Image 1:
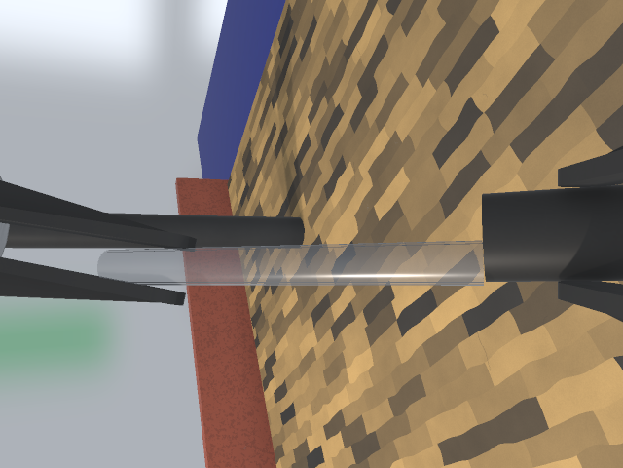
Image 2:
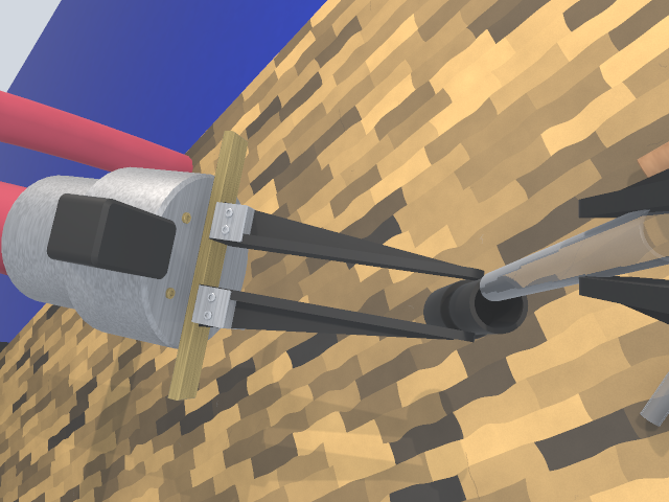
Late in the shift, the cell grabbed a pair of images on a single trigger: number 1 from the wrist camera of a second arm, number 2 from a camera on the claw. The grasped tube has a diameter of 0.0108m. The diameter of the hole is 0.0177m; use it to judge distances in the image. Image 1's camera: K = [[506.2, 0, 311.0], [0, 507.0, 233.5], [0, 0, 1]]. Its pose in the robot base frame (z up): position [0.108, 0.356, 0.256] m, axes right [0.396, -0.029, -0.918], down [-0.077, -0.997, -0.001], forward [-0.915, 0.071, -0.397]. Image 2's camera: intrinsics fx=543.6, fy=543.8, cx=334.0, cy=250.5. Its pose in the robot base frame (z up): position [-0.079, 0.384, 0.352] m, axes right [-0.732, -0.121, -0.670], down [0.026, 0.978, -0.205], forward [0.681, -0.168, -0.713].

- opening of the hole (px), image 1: (484, 237)
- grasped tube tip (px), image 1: (483, 262)
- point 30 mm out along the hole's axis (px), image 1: (364, 242)
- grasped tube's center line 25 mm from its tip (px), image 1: (379, 264)
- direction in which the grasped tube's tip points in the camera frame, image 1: [0.95, -0.03, -0.31]
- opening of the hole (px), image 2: (498, 304)
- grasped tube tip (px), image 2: (494, 286)
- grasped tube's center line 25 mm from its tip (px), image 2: (515, 279)
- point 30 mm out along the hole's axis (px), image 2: (530, 298)
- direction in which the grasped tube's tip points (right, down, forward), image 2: [0.02, 0.15, 0.99]
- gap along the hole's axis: 0 mm
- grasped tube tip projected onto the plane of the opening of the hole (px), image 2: (494, 286)
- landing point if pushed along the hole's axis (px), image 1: (484, 262)
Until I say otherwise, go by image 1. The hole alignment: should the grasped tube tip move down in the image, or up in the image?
up
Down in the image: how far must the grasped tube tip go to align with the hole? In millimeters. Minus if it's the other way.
-6
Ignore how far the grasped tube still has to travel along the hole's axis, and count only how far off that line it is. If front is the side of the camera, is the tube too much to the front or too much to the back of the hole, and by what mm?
Too much to the front, 2 mm.
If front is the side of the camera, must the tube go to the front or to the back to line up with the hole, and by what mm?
To the back, 2 mm.
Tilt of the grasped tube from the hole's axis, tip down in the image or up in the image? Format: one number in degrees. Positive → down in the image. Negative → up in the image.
+1
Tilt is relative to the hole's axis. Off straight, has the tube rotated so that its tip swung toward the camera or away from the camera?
Away from the camera
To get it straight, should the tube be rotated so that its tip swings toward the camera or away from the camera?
Toward the camera
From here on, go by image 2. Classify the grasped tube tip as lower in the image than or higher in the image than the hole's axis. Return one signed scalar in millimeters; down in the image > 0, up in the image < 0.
-6
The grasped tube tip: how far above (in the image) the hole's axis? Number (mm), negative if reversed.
+6
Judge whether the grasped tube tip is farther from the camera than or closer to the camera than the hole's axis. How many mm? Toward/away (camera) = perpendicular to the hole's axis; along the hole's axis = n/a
0 mm
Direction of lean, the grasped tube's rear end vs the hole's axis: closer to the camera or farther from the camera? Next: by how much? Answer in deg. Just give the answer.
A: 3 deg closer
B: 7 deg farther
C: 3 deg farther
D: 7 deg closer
A
